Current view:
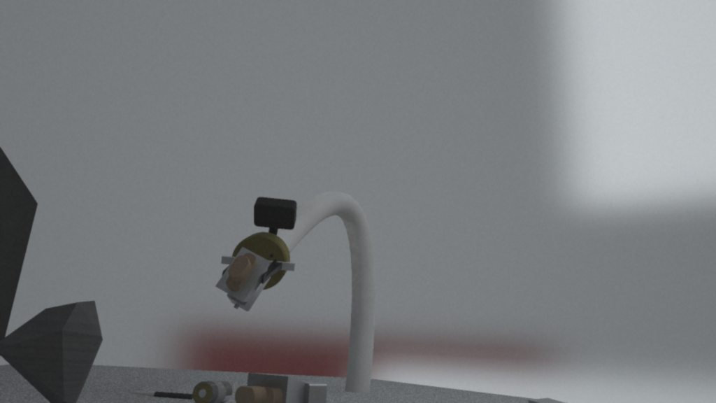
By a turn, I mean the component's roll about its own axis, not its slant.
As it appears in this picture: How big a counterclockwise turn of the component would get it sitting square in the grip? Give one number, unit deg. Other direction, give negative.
24
